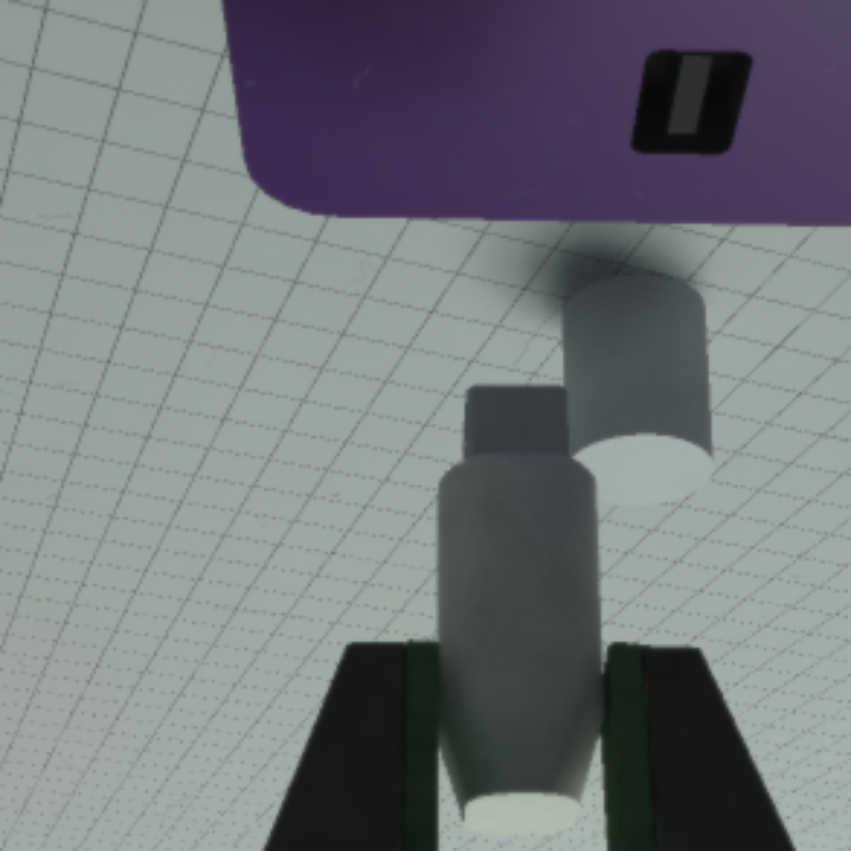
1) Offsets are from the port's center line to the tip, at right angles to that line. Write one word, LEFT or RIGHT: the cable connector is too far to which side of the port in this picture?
LEFT
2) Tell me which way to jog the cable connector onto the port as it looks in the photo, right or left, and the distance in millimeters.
Right, 13 millimeters
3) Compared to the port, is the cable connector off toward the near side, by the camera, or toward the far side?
Toward the far side, 2 mm.
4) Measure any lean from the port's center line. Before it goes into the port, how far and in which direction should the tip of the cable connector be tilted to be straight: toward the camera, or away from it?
2.4° away from the camera
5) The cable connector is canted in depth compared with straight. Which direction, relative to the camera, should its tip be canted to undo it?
Away from the camera
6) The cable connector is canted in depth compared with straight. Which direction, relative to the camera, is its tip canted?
Toward the camera
